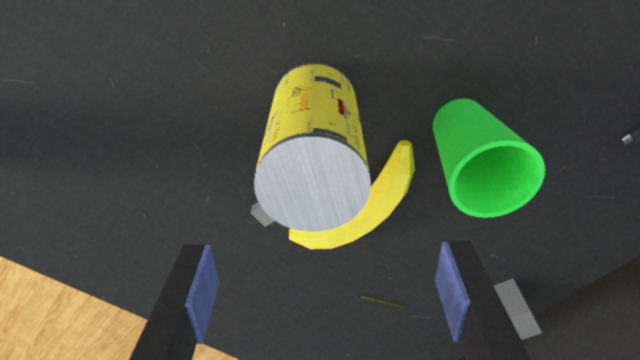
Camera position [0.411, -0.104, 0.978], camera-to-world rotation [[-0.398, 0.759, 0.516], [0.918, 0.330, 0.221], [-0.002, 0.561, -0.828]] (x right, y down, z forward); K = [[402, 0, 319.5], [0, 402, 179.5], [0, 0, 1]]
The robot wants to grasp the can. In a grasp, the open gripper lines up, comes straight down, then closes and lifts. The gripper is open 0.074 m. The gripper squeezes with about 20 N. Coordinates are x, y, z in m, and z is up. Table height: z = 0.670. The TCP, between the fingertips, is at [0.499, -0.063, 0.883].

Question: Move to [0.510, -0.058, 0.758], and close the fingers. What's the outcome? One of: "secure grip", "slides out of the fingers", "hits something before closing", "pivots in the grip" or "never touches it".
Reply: hits something before closing
